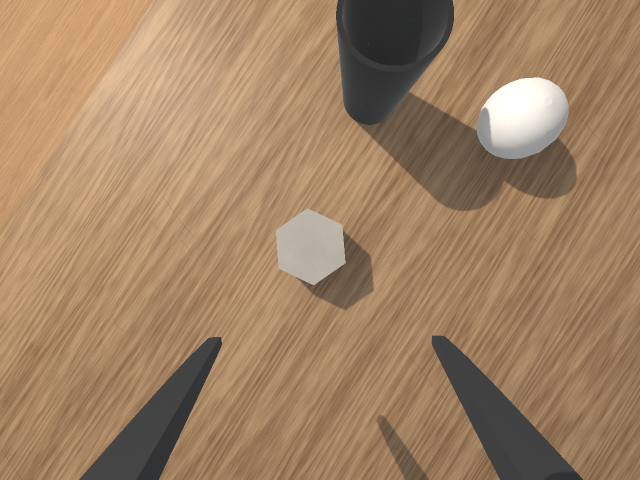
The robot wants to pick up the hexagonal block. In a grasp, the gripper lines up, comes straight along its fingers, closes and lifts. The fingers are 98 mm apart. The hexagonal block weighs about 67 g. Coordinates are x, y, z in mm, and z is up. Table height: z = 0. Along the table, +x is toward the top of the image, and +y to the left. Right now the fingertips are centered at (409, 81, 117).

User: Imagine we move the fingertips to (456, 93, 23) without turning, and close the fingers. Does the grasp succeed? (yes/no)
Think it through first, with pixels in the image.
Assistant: Open fingertips: (250, 243) and (372, 242)
Their height above the table: 23 mm
Way in: clear.
The fingers overlap it by 12 mm from their tips.
Width at the pads: 51 mm
Once gripped, the pads press on it head-on.
Weight: about 67 g
Center of mass: (311, 246)
The pads can hold that.
Answer: yes

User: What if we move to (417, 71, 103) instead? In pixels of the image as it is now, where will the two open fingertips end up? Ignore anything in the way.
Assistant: (251, 317) and (442, 315)

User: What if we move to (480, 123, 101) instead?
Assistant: (156, 197) and (340, 194)

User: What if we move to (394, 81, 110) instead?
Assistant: (226, 366) and (426, 365)

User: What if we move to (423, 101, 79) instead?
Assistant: (211, 296) and (374, 295)

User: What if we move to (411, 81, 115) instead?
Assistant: (222, 335) and (430, 334)

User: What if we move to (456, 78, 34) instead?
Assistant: (265, 244) and (394, 242)

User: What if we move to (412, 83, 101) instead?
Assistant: (229, 324) and (416, 323)

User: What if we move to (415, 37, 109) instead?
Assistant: (316, 323) and (516, 322)
